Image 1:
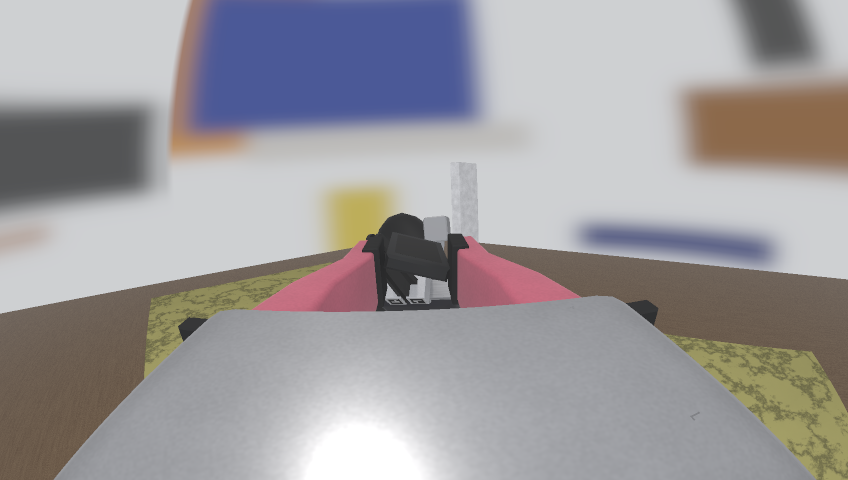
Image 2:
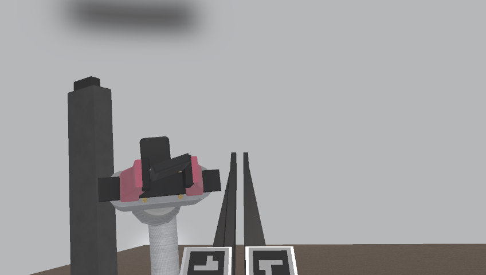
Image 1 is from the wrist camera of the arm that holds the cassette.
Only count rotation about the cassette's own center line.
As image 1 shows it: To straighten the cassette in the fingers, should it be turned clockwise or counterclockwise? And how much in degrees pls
Counterclockwise, 16 deg
